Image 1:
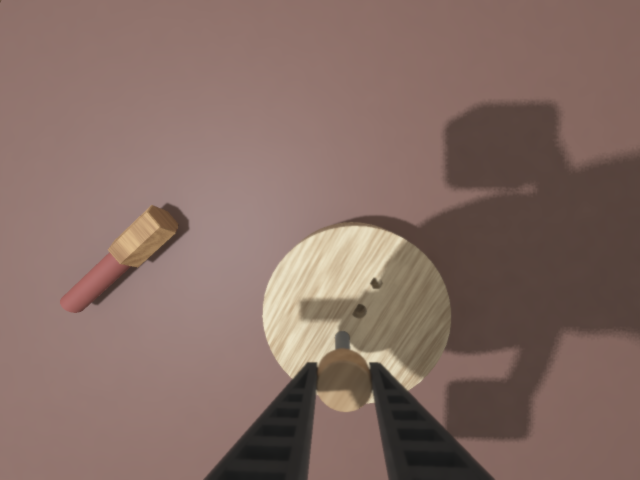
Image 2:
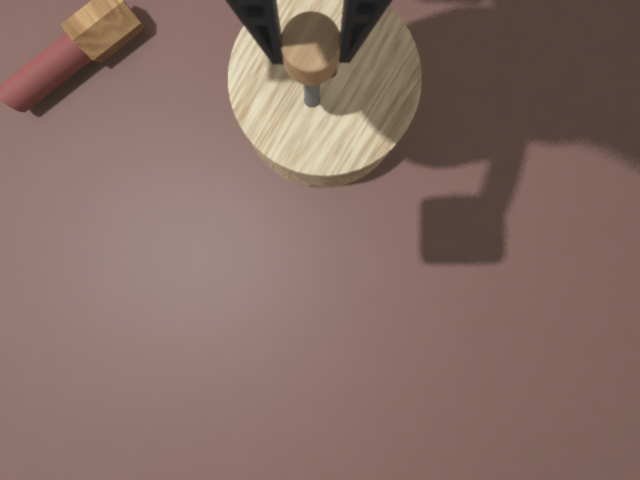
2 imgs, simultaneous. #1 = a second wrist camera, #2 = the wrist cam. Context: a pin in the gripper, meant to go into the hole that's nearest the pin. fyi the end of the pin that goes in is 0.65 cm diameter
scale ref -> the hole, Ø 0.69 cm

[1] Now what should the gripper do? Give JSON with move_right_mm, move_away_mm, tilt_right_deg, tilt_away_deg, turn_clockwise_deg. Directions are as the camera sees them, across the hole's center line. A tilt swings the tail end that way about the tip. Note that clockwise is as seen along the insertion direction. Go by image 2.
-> {"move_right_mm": 0.0, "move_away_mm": -0.2, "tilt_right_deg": 0, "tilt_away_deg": 0, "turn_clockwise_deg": 0}
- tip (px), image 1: x=342, y=337
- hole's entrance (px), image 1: x=342, y=337
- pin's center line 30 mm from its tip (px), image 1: x=343, y=380
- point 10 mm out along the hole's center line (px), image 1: x=342, y=349
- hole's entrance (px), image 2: x=312, y=99
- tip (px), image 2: x=311, y=99
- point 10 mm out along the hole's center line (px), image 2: x=311, y=86
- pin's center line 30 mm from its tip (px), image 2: x=311, y=48
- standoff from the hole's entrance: 0.2 mm
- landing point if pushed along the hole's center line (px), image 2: x=311, y=99
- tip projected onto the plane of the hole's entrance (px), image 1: x=342, y=337
